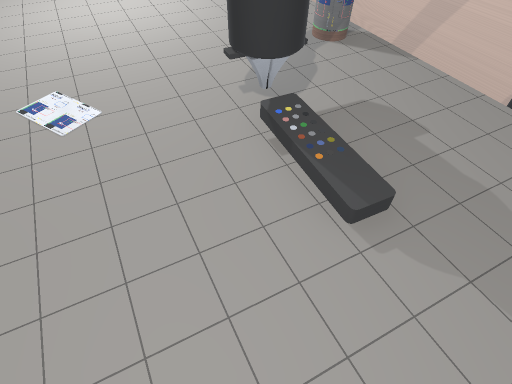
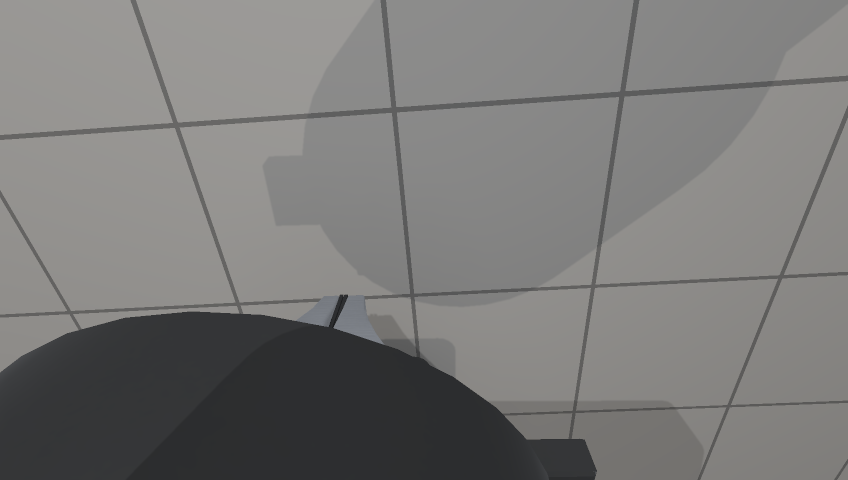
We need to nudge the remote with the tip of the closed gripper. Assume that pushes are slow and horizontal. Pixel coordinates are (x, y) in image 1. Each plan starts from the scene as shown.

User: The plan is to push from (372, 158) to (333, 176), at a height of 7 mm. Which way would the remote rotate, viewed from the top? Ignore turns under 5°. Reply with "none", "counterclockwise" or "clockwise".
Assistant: clockwise

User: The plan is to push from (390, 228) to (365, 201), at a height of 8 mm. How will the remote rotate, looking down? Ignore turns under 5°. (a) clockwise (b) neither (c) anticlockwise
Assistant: b

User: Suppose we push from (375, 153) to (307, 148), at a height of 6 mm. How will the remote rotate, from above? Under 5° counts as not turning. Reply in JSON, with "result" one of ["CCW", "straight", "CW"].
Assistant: {"result": "straight"}
